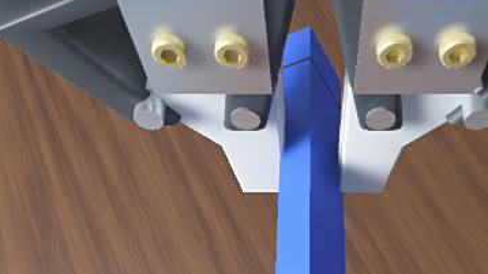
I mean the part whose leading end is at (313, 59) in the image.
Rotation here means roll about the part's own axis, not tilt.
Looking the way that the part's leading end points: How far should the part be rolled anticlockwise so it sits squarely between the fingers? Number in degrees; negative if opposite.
-25
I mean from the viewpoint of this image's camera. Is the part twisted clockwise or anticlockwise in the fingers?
anticlockwise
